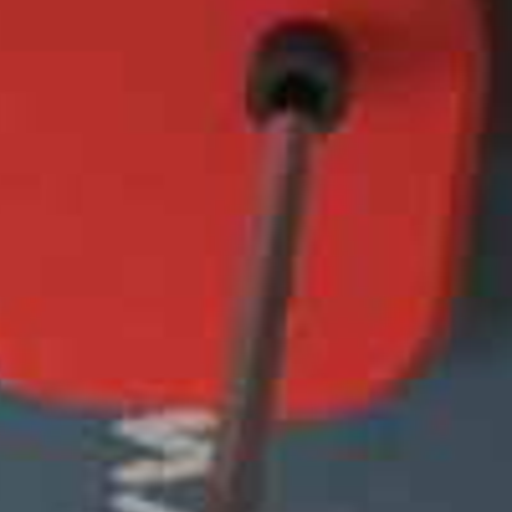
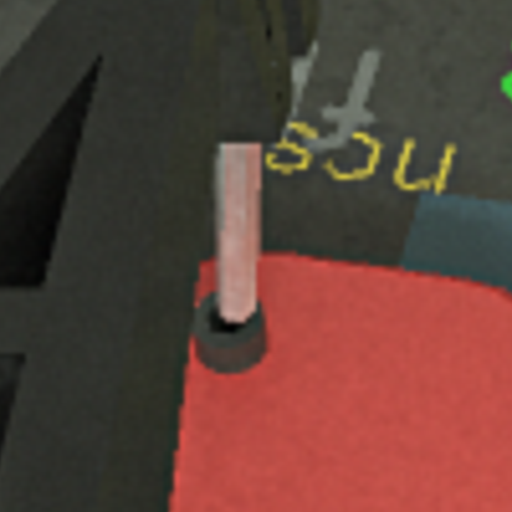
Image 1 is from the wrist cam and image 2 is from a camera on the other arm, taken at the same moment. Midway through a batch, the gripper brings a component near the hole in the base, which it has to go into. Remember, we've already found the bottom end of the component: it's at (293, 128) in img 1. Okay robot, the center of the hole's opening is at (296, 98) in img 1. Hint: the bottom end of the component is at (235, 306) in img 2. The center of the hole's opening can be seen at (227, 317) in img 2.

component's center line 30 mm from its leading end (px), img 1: (232, 496)
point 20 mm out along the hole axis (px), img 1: (277, 294)
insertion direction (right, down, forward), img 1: [0.08, -0.69, 0.72]
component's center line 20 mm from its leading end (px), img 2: (239, 174)
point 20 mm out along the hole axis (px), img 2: (200, 171)
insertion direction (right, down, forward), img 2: [0.03, 0.66, 0.75]
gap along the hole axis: 2 mm
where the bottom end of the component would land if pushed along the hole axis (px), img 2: (238, 319)
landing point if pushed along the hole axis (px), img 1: (295, 111)
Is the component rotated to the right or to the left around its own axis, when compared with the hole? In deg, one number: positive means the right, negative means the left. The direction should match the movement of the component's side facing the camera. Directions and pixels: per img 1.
-2
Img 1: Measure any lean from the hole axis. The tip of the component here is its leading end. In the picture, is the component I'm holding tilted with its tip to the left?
No
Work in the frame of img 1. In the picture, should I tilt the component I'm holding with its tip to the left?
Yes
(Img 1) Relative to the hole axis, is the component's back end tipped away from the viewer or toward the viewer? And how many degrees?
away, 8°
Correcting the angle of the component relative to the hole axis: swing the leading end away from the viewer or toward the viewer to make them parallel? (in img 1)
away
